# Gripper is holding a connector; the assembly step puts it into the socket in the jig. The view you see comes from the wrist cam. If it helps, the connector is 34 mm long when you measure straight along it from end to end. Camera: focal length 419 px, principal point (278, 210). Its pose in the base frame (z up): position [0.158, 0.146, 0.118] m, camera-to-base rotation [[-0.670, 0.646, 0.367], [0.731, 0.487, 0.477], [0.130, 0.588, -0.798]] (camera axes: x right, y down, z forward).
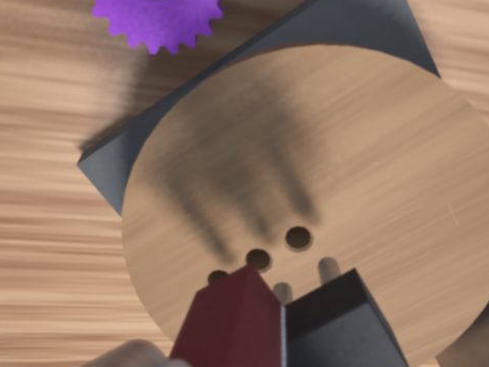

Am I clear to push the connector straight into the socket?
No. Tilt the connector's back end 9° further from the camera, pivoting on its leading end. Move the connector 6 mm to the left and 1 mm nearer to the camera. Then slide it straight in.

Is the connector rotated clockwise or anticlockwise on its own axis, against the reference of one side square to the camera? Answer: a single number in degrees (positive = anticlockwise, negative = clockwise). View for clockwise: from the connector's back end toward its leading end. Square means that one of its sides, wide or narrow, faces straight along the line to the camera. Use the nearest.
32

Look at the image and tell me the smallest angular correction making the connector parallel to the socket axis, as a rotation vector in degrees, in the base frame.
[-7, 6, 1]

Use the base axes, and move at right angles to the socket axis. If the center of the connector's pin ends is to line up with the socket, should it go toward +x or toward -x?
+x

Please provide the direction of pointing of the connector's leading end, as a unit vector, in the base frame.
[0.17, 0.34, -0.92]

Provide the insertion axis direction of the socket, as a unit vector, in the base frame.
[0.07, 0.24, -0.97]
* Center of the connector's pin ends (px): (282, 291)
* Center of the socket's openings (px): (257, 260)
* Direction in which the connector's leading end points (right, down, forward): [0.01, -0.26, 0.96]
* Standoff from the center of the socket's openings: 12 mm
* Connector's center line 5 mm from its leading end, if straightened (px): (282, 305)
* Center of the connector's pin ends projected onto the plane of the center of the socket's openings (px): (281, 263)
